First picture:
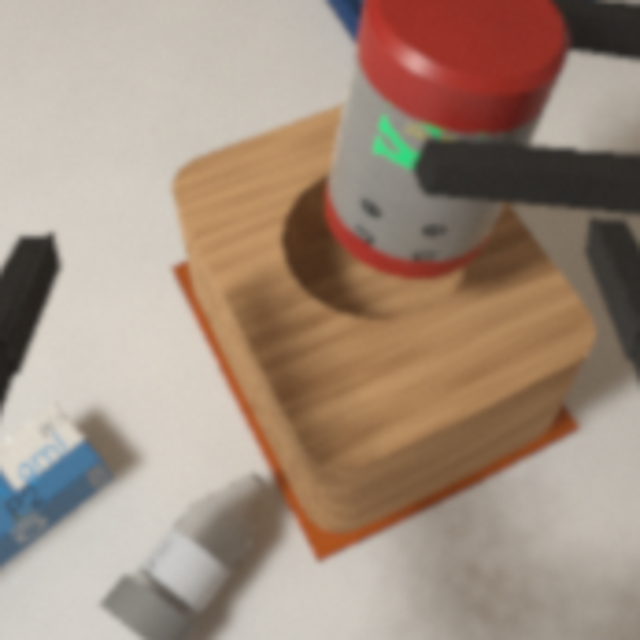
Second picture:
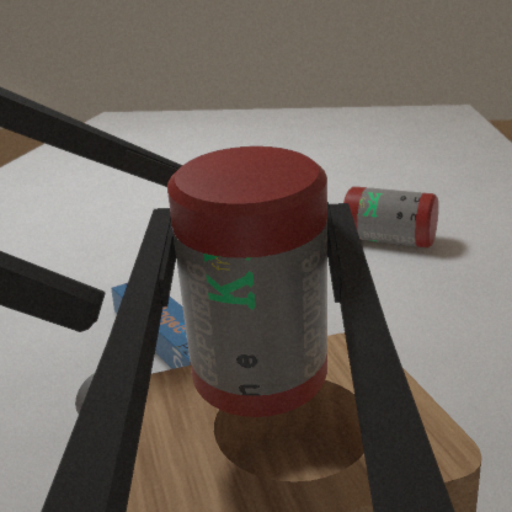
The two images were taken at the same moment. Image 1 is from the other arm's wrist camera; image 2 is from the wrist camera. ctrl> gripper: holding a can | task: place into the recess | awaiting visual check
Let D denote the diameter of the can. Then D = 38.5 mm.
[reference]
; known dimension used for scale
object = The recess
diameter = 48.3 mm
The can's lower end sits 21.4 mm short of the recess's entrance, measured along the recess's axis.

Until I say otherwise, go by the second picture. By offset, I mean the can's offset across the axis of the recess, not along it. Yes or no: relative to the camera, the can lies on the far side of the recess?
No
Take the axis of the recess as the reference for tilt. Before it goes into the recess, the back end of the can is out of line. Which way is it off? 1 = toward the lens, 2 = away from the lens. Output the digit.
1
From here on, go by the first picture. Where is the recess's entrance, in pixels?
(376, 237)
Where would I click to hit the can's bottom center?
(406, 214)
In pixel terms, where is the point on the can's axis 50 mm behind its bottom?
(456, 58)
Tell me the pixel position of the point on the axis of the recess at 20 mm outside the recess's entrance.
(380, 189)
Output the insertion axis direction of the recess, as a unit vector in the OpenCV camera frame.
[-0.01, 0.57, 0.82]
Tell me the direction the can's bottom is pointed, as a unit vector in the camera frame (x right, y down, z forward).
[-0.13, 0.57, 0.81]
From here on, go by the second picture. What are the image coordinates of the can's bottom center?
(260, 371)
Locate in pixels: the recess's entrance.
(292, 422)
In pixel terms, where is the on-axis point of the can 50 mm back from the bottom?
(249, 216)
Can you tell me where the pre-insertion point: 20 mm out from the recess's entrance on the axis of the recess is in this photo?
(291, 366)
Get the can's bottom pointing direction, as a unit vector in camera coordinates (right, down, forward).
[0.05, 0.89, 0.46]
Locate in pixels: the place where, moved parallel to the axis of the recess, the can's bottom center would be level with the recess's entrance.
(263, 432)
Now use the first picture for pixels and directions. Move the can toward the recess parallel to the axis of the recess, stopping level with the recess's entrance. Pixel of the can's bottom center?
(400, 265)
